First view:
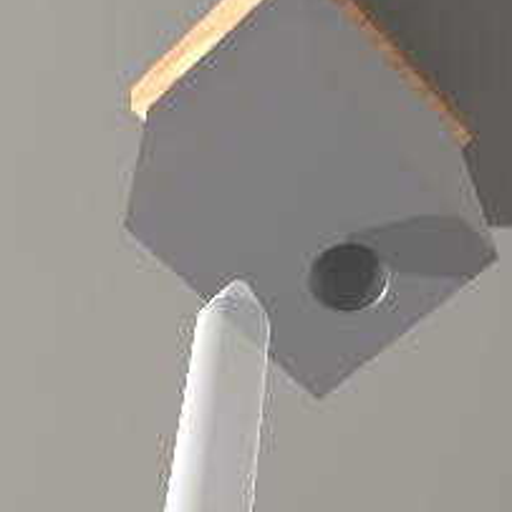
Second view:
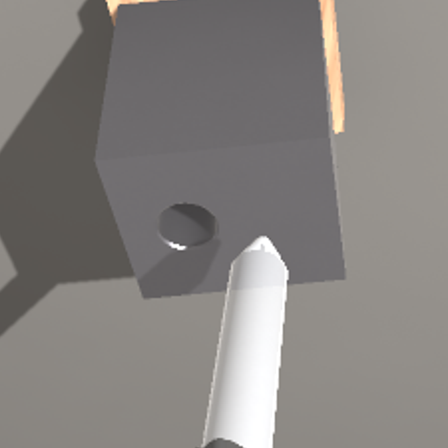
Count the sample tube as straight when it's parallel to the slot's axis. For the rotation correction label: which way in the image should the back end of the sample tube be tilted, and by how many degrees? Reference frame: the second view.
Right, 5°
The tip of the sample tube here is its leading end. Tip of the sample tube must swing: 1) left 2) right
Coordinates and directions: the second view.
1
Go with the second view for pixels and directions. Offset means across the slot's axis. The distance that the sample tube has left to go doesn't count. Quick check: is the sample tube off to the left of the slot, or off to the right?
It's off to the right.
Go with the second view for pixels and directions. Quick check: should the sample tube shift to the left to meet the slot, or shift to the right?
It should shift to the left.
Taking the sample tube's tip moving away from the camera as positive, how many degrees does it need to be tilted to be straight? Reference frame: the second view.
-8°
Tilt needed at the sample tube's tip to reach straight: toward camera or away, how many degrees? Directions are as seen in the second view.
Toward, 8°
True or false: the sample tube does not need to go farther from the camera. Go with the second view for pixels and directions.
False
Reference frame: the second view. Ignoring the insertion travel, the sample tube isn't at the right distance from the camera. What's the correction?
Move it farther from the camera.
